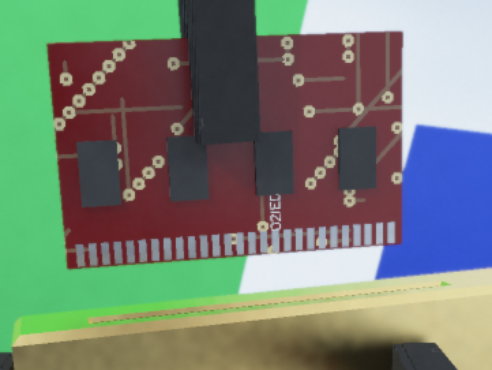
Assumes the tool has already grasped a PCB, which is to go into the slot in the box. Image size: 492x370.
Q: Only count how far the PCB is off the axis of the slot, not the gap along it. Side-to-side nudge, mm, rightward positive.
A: 5.7 mm

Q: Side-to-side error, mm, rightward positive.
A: -5.7 mm

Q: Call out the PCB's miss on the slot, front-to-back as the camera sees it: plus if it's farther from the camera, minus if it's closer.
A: +9.7 mm

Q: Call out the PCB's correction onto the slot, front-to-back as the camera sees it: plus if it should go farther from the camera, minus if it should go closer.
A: -9.7 mm
